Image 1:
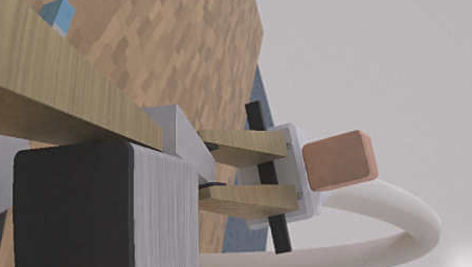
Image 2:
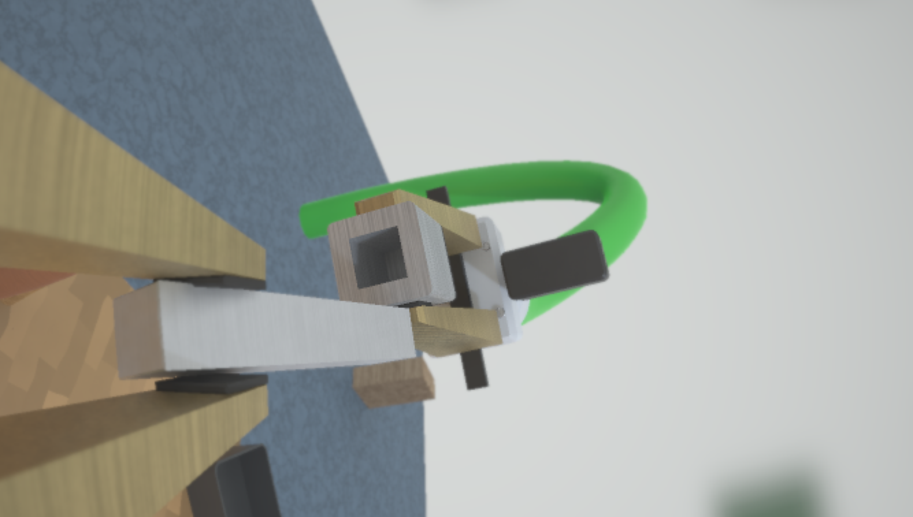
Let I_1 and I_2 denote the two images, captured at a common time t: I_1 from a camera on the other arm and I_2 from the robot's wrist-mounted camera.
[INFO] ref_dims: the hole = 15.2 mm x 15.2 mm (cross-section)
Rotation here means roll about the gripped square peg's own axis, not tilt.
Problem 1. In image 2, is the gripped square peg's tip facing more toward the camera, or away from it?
away
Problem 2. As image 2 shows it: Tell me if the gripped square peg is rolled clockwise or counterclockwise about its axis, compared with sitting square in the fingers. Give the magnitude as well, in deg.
counterclockwise, 10°
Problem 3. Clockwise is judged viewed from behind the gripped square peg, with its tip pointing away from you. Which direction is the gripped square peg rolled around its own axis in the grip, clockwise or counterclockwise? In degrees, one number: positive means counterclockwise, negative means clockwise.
10
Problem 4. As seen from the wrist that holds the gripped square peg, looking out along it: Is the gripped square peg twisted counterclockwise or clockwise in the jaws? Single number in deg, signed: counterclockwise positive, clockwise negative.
10
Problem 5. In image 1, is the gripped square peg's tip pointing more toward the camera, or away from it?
toward
